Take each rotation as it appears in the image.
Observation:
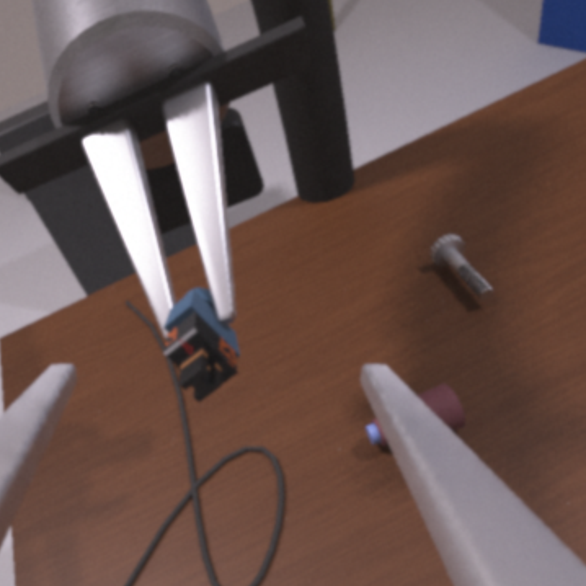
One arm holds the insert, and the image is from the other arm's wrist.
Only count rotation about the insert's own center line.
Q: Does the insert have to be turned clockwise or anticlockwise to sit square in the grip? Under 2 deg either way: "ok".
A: clockwise

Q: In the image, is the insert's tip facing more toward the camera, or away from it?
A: toward
